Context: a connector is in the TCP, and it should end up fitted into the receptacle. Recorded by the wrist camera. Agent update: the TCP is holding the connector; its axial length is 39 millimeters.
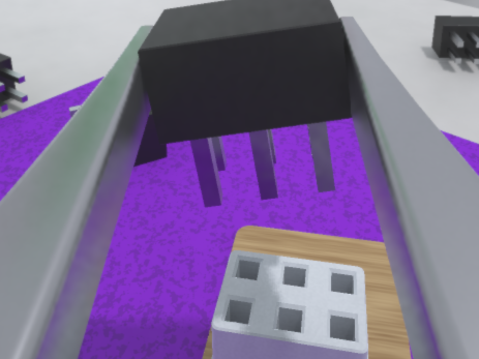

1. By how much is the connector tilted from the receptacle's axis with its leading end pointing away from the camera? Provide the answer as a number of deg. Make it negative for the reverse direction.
-1
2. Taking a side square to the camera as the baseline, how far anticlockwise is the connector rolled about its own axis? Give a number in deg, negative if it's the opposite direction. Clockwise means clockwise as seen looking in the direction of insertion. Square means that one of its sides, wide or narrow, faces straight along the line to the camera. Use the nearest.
-5
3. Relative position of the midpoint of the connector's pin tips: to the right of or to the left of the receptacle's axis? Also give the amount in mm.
Left, 6.0 mm
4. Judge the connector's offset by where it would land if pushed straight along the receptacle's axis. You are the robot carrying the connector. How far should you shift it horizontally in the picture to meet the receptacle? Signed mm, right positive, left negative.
+6.0 mm
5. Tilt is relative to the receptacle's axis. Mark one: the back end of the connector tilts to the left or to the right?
left
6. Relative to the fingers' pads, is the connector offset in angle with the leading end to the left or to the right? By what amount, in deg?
Right, 6°
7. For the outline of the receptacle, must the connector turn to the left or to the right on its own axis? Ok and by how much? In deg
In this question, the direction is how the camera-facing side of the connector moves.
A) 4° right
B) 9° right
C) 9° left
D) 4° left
C
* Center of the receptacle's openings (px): (292, 294)
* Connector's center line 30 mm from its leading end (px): (247, 52)
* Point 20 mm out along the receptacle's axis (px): (294, 227)
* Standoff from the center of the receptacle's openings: 33.2 mm
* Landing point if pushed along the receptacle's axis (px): (267, 291)
